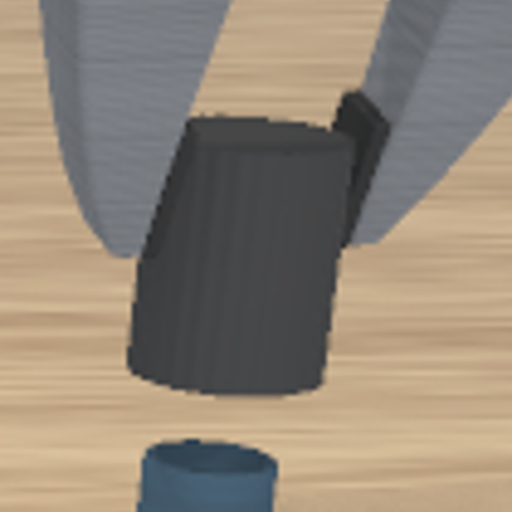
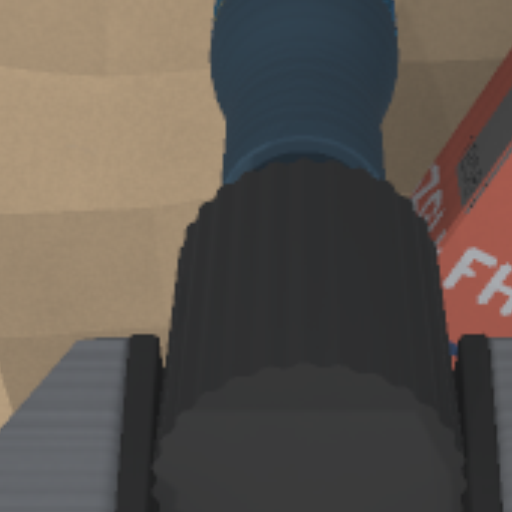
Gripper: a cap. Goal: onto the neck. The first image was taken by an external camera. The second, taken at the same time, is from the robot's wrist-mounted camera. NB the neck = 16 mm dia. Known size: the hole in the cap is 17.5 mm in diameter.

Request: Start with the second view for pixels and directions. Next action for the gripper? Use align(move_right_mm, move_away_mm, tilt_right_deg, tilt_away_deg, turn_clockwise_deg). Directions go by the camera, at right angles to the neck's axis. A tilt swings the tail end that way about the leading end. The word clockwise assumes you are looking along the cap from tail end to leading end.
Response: align(-0.5, 0.0, 0, 0, 0)
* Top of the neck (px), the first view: (210, 457)
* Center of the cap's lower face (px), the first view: (224, 373)
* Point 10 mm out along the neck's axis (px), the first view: (220, 376)
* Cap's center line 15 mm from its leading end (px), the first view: (239, 249)
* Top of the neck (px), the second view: (303, 212)
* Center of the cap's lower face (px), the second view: (308, 272)
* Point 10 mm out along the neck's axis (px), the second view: (302, 271)
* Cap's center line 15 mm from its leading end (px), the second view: (308, 376)
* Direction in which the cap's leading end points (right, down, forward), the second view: [0.00, -0.59, 0.80]
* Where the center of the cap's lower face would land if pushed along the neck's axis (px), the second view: (308, 212)
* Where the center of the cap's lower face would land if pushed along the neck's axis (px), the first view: (214, 456)
